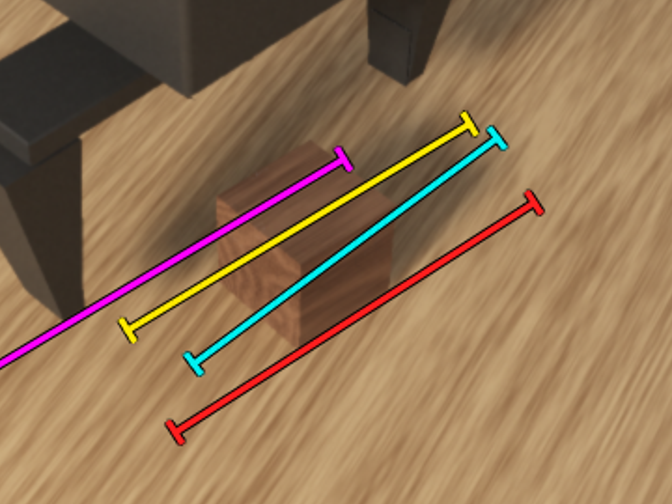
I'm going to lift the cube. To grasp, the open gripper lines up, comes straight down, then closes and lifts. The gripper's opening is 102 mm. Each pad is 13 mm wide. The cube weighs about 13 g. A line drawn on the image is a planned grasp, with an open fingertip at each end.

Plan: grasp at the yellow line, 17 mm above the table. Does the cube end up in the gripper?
Yes.
